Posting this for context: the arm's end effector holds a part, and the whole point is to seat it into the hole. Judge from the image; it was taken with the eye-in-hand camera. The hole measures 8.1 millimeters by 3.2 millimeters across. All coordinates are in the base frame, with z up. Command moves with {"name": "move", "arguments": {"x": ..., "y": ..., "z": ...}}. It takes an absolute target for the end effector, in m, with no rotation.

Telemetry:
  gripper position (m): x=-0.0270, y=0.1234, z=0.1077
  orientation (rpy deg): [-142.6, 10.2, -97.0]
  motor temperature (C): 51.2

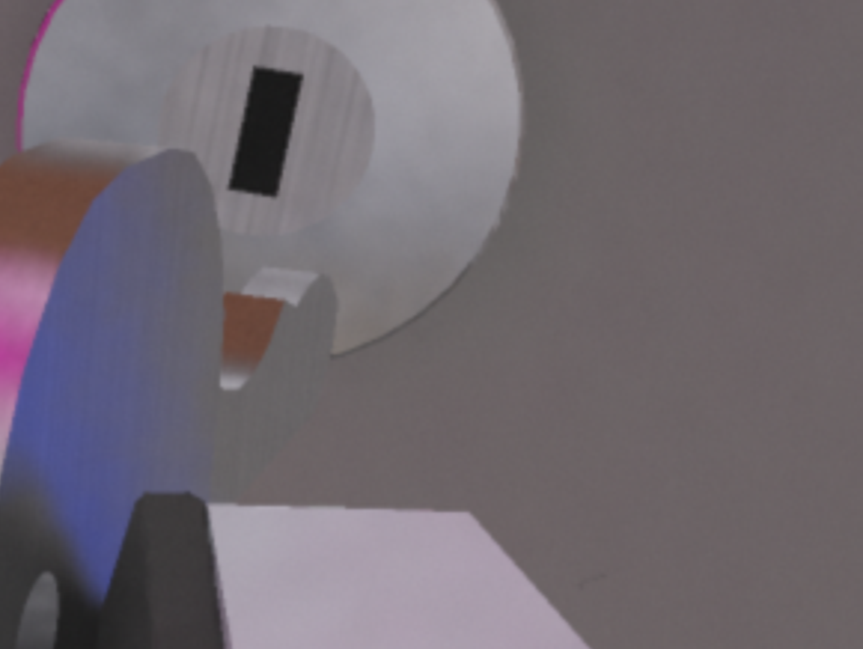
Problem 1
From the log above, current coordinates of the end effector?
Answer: x=-0.0270, y=0.1234, z=0.1077
